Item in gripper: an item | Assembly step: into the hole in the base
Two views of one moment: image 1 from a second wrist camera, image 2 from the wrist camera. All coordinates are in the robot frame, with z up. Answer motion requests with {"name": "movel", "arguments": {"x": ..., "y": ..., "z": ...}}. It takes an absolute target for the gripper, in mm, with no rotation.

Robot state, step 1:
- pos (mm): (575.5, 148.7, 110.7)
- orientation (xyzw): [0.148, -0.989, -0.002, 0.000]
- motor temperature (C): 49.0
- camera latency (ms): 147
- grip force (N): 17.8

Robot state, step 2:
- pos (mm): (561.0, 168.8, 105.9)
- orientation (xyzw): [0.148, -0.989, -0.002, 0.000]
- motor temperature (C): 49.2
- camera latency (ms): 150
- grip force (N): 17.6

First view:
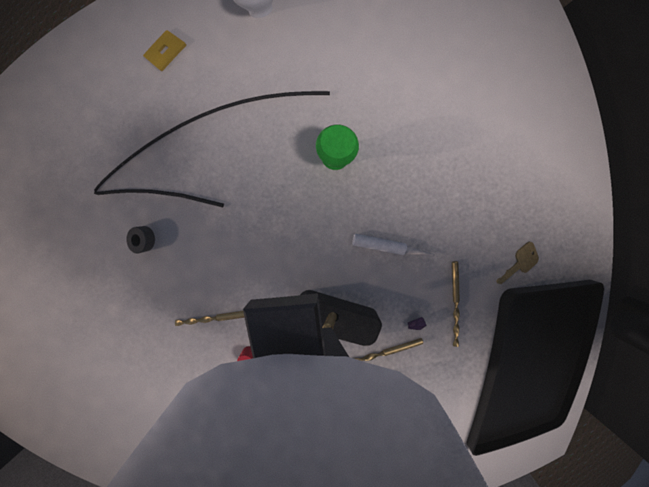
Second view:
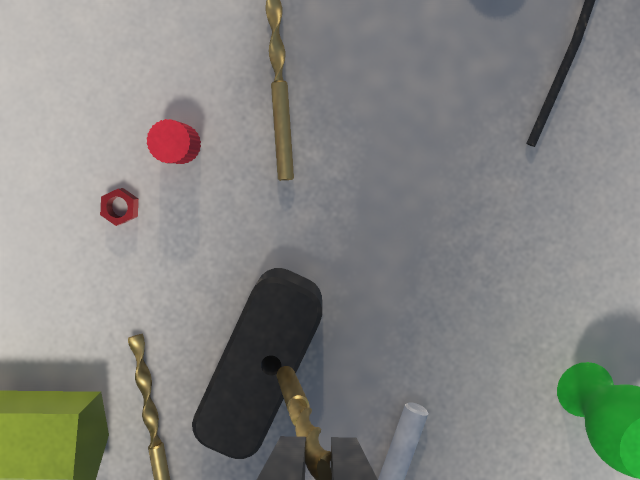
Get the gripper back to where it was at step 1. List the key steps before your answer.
Now at (561.0, 168.8, 105.9)
Move by (14.5, -20.1, 4.8)
x: 561.0 + 14.5 = 575.5
y: 168.8 - 20.1 = 148.7
z: 105.9 + 4.8 = 110.7
Answer: {"name": "movel", "arguments": {"x": 575.5, "y": 148.7, "z": 110.7}}

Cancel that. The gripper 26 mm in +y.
{"name": "movel", "arguments": {"x": 561.0, "y": 194.8, "z": 105.9}}
